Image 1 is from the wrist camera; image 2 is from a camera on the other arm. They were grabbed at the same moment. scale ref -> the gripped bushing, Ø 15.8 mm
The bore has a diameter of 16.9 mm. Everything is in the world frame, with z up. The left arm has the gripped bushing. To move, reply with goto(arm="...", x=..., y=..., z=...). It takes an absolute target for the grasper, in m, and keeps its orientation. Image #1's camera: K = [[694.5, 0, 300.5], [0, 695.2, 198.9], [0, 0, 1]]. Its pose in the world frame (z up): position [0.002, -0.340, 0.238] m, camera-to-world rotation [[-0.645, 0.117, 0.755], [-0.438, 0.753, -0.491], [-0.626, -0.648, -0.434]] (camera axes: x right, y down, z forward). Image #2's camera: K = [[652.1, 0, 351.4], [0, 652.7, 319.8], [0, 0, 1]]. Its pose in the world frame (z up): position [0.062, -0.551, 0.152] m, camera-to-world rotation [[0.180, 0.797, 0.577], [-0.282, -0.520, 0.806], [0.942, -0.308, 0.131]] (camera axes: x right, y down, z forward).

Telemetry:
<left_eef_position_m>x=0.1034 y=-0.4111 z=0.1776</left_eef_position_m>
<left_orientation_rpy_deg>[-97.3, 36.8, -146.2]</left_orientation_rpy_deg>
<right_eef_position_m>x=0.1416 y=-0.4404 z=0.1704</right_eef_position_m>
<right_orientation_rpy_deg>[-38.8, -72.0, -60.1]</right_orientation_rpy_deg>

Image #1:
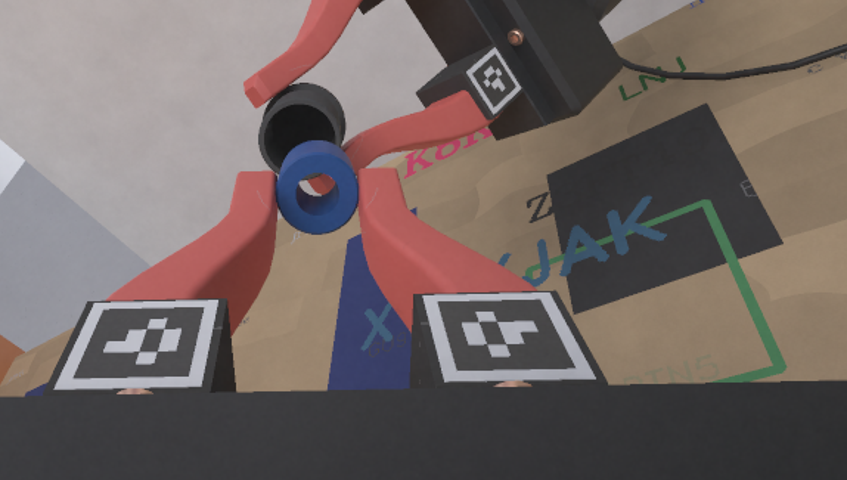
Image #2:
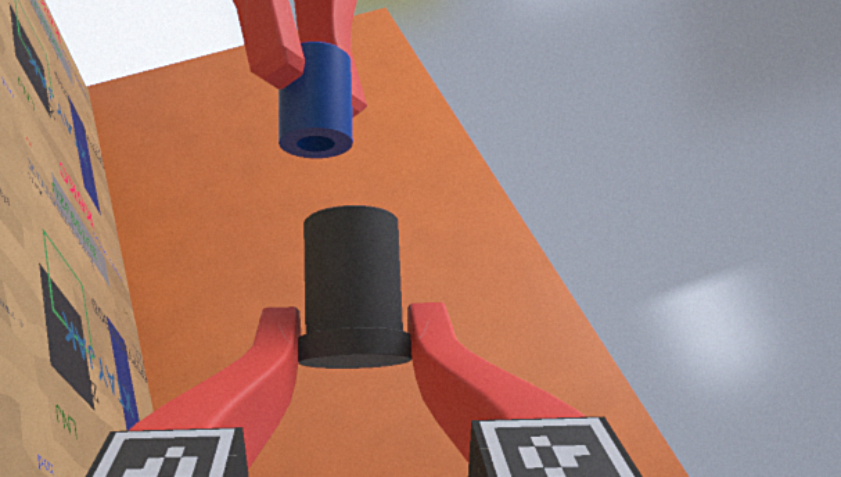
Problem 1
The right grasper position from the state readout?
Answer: x=0.1416 y=-0.4404 z=0.1704

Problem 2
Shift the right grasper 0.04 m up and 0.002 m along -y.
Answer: goto(arm="right", x=0.1416, y=-0.4424, z=0.2104)

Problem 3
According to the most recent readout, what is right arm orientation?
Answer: [-38.8, -72.0, -60.1]
